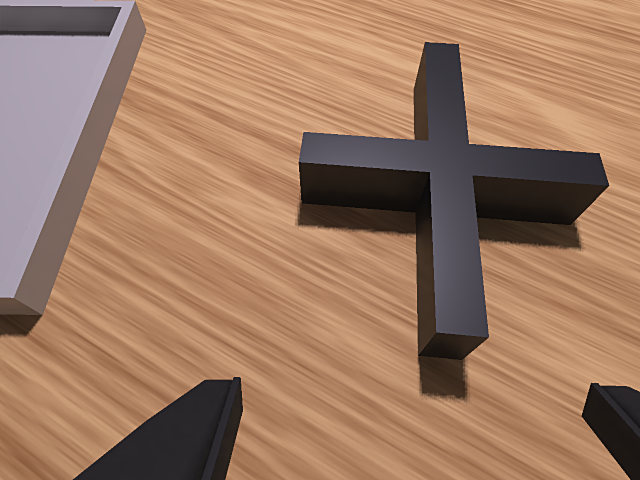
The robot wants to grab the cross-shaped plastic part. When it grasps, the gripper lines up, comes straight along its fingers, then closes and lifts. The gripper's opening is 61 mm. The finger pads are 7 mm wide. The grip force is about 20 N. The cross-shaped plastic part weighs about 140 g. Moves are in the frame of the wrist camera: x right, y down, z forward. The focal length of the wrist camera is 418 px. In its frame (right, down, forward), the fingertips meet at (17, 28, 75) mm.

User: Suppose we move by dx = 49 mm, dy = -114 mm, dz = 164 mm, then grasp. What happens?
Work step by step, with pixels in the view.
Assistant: Open fingertips: (381, 88) and (488, 89)
Their height above the table: 10 mm
Way in: clear.
The fingers overlap it by 38 mm from their tips.
Width at the pads: 20 mm
Once gripped, the pads press on it head-on.
Weight: about 140 g
Center of mass: (441, 179)
The pads can hold that.
Answer: It's held firmly, and lifts cleanly.

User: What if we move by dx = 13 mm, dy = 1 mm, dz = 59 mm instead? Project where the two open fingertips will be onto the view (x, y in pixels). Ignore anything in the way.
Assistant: (316, 328) and (506, 330)

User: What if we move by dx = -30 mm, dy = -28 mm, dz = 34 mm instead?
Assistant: (152, 238) and (386, 241)

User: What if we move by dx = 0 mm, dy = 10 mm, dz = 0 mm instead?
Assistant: (242, 449) and (585, 455)

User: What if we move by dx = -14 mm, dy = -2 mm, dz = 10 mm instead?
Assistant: (185, 364) and (486, 369)

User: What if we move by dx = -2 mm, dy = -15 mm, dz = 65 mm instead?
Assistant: (273, 276) and (456, 279)

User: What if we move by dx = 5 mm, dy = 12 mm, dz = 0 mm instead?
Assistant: (271, 460) and (614, 466)

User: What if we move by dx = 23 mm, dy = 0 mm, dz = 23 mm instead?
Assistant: (359, 357) and (622, 361)
